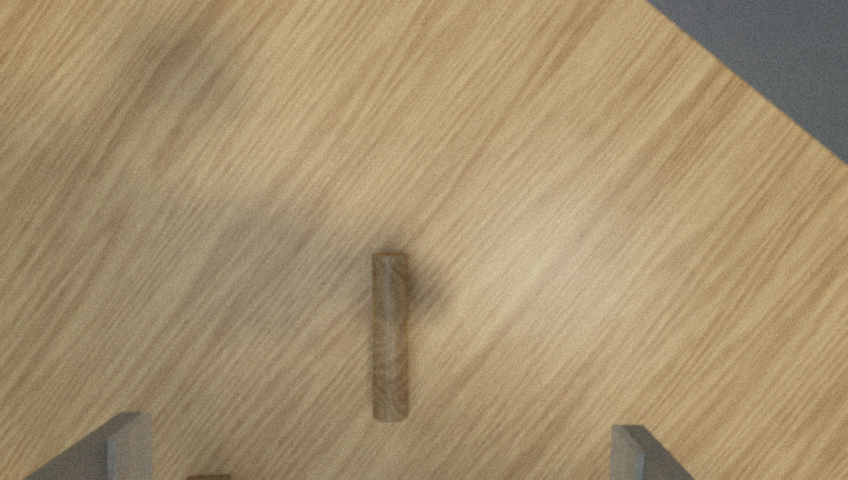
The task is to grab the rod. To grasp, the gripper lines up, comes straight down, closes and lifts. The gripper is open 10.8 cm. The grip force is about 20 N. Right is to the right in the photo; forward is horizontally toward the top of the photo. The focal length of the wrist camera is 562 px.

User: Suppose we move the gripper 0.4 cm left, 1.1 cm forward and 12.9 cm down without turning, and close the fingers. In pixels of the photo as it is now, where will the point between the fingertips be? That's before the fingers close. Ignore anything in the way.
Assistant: (396, 304)

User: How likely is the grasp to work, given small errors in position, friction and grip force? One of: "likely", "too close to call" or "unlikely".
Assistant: unlikely

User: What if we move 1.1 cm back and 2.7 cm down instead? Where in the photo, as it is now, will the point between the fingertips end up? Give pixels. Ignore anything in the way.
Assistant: (389, 449)

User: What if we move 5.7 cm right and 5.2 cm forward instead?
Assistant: (629, 232)
